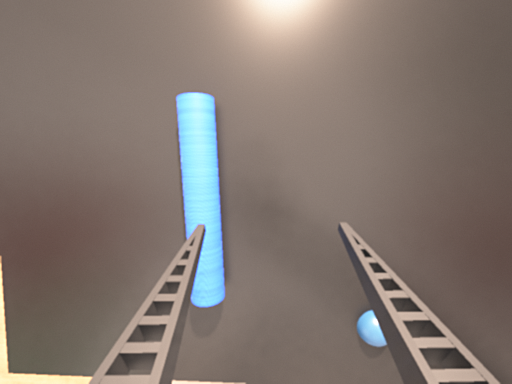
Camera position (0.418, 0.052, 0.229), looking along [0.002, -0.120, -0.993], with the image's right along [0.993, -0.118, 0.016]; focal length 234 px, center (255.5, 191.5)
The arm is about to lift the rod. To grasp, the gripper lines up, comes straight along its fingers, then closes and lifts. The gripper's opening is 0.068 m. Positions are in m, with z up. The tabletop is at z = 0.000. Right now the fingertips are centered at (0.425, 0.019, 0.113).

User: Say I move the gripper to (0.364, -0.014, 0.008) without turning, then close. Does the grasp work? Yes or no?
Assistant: Yes
